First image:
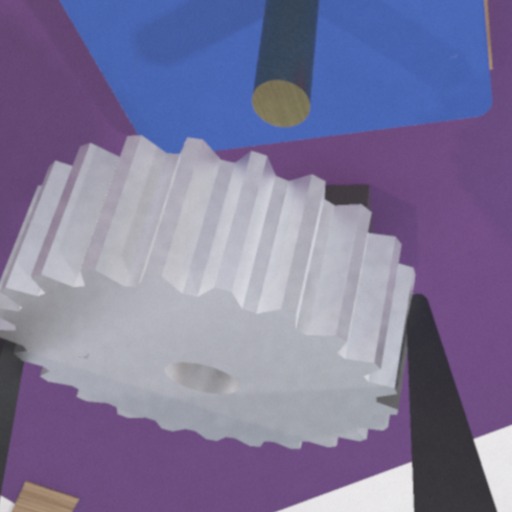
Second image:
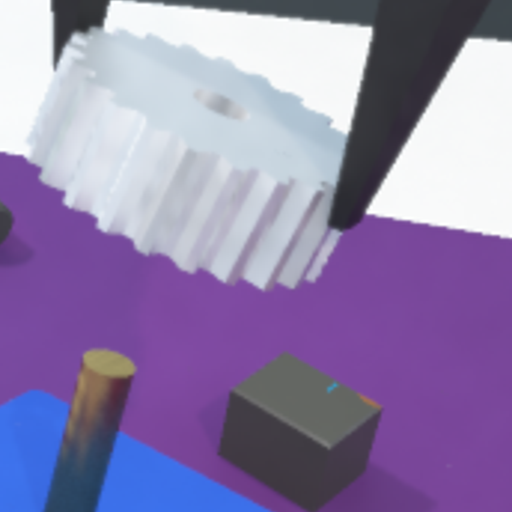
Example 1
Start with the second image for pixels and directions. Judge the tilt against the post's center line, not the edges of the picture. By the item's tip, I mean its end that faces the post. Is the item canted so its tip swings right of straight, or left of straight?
Left
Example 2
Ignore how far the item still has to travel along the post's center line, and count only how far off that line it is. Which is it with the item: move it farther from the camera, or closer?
Move it farther from the camera, 2.4 mm.
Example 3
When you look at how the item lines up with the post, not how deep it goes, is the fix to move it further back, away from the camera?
Yes
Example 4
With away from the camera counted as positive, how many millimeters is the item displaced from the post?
-2.4 mm
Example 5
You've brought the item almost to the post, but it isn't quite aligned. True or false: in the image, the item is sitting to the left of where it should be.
False
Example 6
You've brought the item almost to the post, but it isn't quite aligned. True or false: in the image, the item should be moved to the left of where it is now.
True
